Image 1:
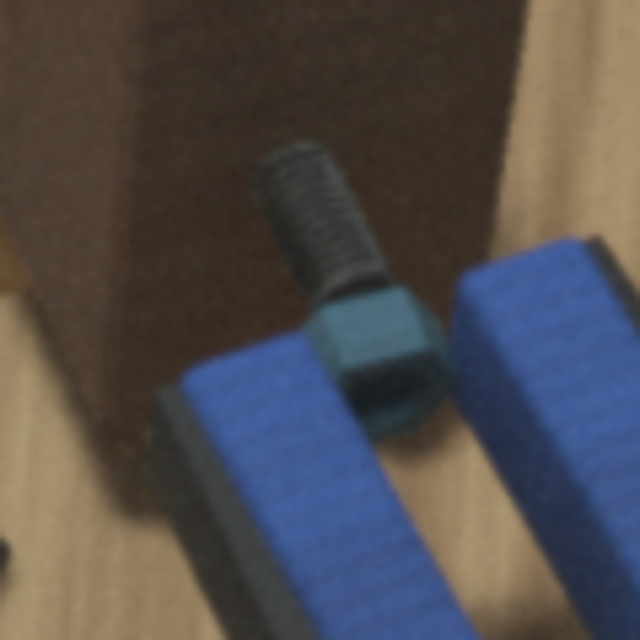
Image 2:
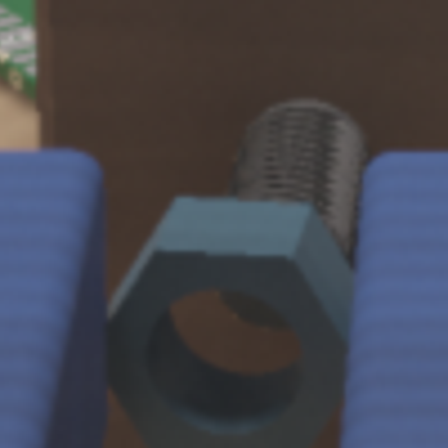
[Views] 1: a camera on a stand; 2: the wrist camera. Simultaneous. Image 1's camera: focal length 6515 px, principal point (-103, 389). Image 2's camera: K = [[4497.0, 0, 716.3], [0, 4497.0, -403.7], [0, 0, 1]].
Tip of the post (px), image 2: (278, 270)
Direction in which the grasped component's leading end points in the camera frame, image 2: [0.07, -0.30, 0.95]
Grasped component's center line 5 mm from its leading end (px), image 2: (225, 360)
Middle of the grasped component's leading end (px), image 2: (246, 303)
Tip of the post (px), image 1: (354, 299)
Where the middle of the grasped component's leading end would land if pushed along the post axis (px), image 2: (253, 275)
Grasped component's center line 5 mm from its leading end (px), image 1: (381, 399)
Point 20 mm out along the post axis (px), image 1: (478, 545)
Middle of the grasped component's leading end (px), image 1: (354, 337)
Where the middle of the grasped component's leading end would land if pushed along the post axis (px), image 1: (339, 306)
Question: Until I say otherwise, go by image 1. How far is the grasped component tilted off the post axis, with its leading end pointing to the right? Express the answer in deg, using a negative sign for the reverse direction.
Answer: 3
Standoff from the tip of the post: 2.6 mm
